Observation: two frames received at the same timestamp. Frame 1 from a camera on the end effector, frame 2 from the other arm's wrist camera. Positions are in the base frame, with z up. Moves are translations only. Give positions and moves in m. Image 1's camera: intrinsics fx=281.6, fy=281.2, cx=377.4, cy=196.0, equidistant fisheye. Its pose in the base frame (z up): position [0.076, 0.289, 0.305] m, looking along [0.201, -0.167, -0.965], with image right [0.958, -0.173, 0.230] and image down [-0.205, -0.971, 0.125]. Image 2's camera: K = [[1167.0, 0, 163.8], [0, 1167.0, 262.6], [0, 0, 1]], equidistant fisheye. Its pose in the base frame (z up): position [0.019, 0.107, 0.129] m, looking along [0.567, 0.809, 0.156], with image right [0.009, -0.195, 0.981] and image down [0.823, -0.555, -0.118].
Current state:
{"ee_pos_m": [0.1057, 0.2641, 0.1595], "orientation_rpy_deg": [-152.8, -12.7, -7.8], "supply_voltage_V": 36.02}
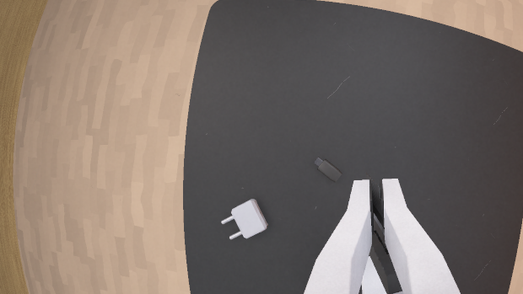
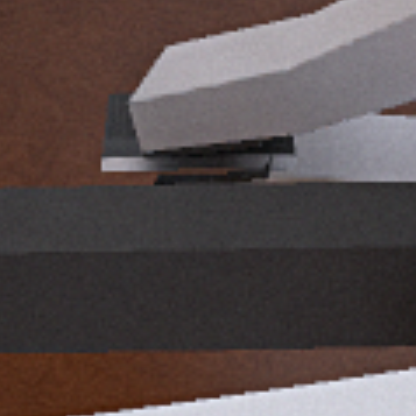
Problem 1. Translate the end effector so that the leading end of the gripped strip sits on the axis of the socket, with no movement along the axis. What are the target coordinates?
[0.1065, 0.2646, 0.1569]
